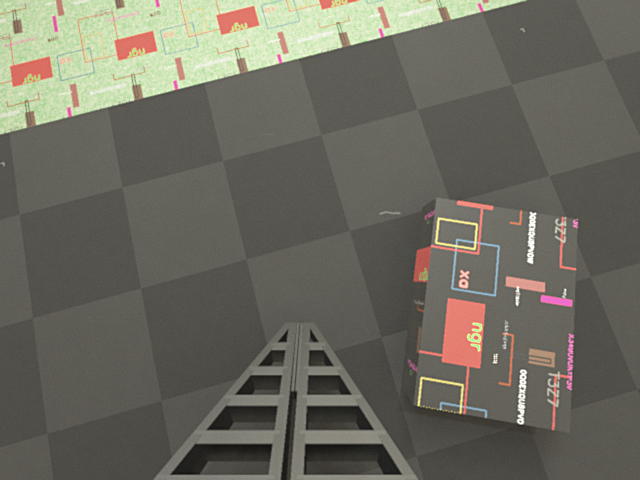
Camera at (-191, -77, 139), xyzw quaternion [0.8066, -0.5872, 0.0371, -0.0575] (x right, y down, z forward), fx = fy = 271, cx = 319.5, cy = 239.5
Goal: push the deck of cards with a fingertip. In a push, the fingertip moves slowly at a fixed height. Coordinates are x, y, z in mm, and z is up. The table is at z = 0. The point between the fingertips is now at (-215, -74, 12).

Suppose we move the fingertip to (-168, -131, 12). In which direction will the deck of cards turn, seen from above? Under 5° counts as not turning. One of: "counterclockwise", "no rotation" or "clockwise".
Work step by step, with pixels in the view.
The push goes from (300, 326) to (449, 264).
In the view, it goes mostly right.
The center of mass is at (486, 306).
The push's line passes above the center of mass.
Pushing right, above the center of mass, turns it clockwise.
Answer: clockwise

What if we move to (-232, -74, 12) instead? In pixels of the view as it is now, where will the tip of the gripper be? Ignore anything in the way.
(288, 363)

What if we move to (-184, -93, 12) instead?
(360, 272)

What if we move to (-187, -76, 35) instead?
(324, 265)

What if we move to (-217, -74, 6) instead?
(300, 327)

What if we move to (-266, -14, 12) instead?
(134, 396)
